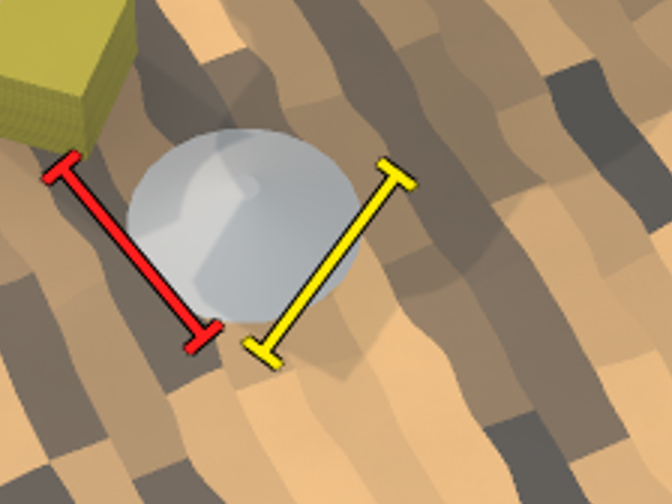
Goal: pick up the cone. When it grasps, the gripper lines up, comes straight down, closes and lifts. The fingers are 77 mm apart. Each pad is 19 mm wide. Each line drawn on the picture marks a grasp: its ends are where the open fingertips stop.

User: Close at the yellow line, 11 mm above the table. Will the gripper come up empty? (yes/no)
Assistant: yes
